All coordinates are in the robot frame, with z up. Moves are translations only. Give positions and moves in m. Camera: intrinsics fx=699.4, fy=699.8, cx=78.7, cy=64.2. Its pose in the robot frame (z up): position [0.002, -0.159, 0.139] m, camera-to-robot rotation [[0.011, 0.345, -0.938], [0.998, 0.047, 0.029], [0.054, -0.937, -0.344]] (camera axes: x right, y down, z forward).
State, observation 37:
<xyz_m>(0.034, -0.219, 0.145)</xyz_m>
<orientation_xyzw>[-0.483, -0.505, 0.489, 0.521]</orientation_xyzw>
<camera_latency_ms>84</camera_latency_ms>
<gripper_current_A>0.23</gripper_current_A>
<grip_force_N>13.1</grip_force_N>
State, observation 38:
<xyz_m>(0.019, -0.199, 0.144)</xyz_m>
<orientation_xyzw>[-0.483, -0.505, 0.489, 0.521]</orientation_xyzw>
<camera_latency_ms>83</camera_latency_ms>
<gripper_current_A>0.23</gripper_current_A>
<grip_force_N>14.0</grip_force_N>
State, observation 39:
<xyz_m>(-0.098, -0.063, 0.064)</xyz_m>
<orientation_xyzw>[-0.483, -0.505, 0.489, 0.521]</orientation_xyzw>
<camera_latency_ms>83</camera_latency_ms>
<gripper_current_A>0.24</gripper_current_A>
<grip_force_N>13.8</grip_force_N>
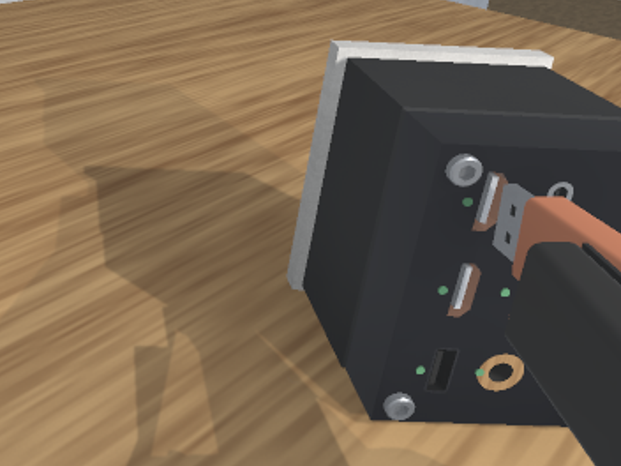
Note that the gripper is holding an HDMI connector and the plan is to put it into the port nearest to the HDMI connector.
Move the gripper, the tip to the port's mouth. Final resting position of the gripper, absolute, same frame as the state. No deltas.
(-0.102, -0.064, 0.064)
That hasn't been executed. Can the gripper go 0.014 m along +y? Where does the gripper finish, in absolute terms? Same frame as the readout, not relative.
(-0.098, -0.049, 0.064)
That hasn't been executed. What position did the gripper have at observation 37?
(0.034, -0.219, 0.145)
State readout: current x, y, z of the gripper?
(-0.098, -0.063, 0.064)
